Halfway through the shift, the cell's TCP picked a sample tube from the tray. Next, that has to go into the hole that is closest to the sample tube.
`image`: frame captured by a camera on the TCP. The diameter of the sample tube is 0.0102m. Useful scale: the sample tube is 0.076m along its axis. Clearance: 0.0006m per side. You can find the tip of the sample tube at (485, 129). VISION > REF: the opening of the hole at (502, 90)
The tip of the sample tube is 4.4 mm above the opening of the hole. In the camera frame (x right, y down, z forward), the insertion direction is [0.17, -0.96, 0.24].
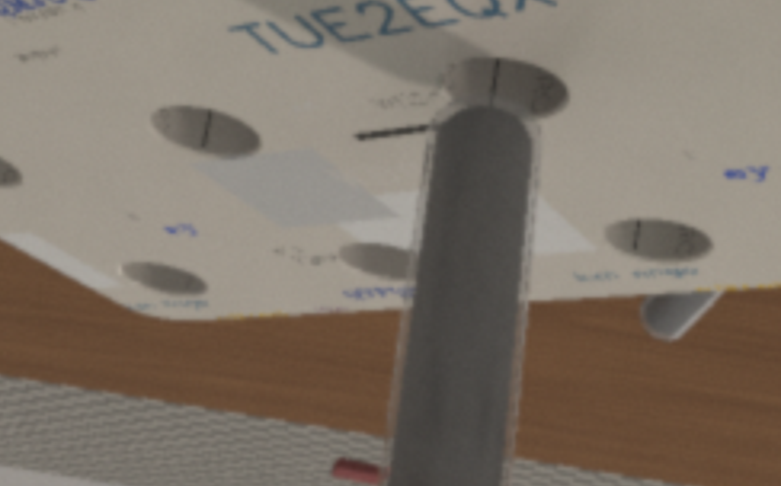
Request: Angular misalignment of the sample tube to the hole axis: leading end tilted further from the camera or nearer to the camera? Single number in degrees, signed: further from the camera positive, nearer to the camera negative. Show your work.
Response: If it were straight, the sample tube would be seen about 64° from end-on
It's seen about 48° from end-on
Its tail end leans 64 - 48 = 16° nearer to the camera, so its leading end points further from the camera
So: 16
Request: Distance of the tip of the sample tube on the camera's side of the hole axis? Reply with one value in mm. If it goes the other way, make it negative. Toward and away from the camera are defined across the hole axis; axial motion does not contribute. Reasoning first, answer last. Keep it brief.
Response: Leading end at (485, 129), hole at (502, 90)
Gap along the axis ≈ 4.4 mm
Pushed straight in, it lands at (492, 85)
Its miss has a component of 3.7 px nearer to the camera
Scale that way ≈ 5.22 px/mm
Offset = 3.7 / 5.22 = 0.7 mm
So: 0.7
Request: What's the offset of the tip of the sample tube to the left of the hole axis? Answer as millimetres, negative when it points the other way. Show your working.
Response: Leading end at (485, 129), hole at (502, 90)
Gap along the axis ≈ 4.4 mm
Pushed straight in, it lands at (492, 85)
Its miss has a component of 10.7 px to the left
Scale that way ≈ 11.23 px/mm
Offset = 10.7 / 11.23 = 1.0 mm
So: 1.0
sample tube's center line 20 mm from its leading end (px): (464, 314)
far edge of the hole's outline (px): (498, 118)
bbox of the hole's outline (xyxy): [440, 59, 566, 119]
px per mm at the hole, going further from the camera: 5.2
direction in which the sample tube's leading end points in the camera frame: [0.13, -0.85, 0.50]
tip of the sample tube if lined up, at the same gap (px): (495, 134)
